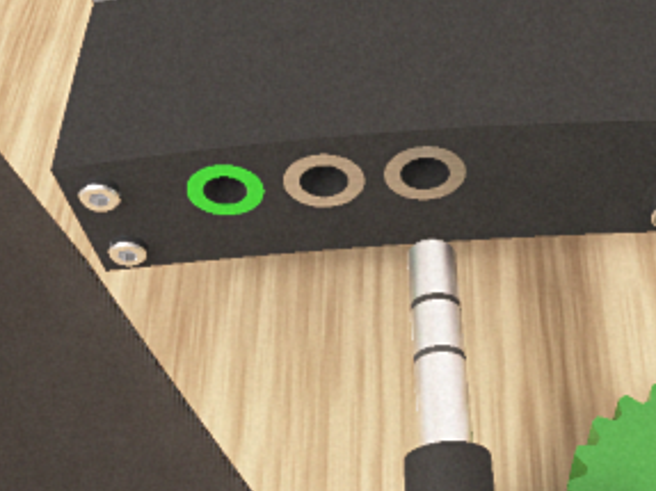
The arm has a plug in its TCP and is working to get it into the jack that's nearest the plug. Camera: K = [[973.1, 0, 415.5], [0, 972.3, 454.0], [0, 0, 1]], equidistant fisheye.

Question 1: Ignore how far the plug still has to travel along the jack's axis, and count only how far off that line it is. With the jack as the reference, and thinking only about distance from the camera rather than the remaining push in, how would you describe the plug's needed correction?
Closer to the camera

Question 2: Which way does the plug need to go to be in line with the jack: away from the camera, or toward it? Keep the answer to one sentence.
It needs to go toward the camera.
